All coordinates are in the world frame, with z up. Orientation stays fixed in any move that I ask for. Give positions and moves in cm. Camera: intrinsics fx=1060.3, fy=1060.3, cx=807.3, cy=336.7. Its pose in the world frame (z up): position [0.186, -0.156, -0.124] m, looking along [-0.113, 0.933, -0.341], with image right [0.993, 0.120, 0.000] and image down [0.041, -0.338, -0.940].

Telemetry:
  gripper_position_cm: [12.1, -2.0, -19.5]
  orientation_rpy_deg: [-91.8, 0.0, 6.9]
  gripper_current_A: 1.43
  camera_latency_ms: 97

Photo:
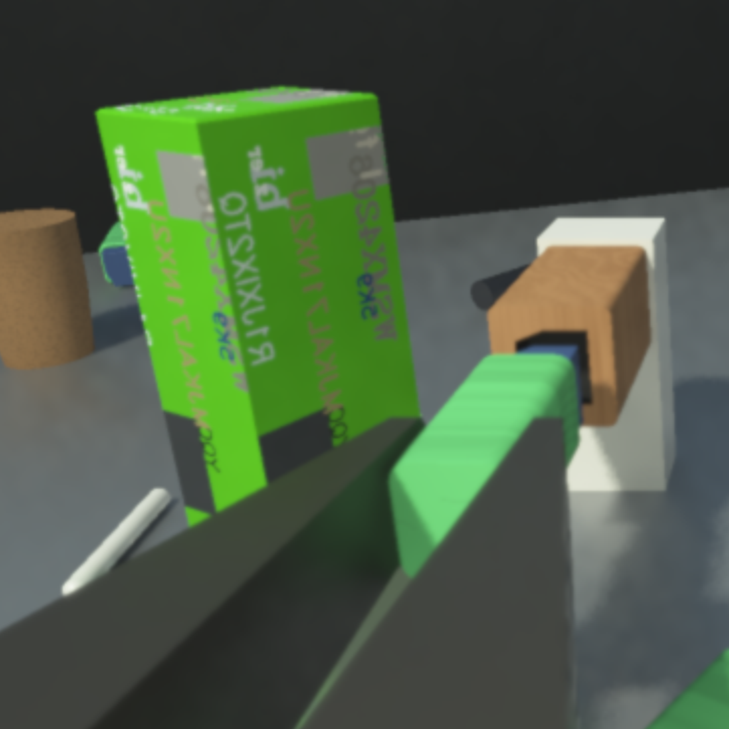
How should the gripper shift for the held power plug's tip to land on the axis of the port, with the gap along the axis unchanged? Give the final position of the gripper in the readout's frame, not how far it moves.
[12.1, -2.0, -19.5]
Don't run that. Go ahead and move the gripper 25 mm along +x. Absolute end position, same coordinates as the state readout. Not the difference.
[14.6, -2.0, -19.5]
